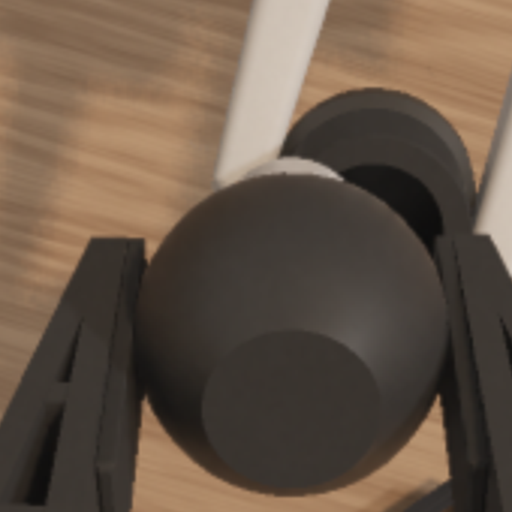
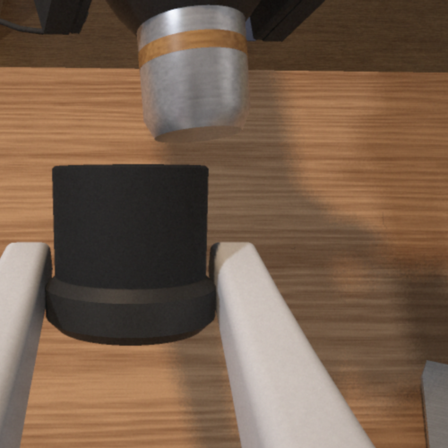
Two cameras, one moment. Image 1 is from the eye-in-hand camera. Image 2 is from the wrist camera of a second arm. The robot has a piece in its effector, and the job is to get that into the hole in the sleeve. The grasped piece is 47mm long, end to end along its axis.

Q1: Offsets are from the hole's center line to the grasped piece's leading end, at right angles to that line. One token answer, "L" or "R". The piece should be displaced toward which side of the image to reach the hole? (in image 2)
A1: L

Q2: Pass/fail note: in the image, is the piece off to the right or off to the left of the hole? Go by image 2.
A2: Off to the right

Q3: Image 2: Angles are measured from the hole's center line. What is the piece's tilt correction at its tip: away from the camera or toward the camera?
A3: The tip needs 5.0° away from the camera.

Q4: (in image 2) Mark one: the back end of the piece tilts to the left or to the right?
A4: left
